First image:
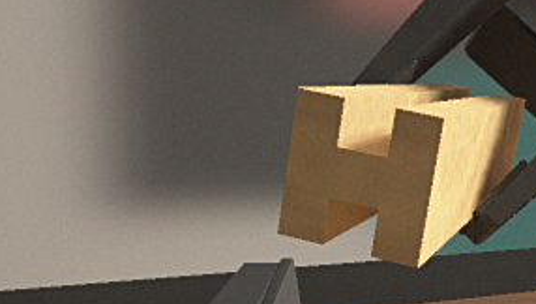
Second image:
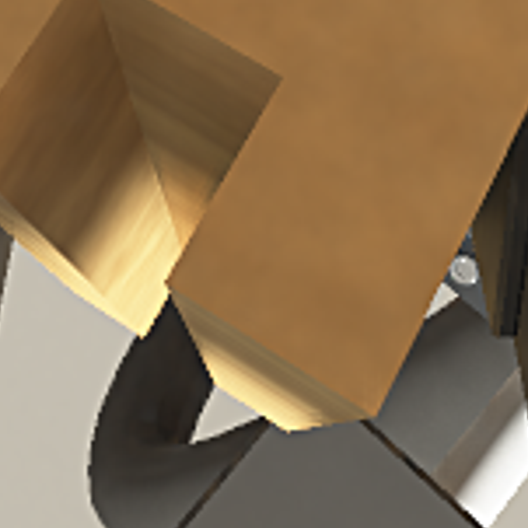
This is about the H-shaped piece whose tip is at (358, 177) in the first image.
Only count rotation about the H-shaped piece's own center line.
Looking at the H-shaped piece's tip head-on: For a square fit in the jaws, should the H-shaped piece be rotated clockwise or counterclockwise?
clockwise

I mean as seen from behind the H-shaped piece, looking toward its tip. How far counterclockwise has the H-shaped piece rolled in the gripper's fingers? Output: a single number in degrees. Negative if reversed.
-31

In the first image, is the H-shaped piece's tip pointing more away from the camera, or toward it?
toward

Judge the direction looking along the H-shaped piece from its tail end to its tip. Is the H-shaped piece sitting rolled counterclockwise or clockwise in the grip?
clockwise

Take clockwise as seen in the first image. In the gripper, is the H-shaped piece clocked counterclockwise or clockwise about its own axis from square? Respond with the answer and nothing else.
counterclockwise
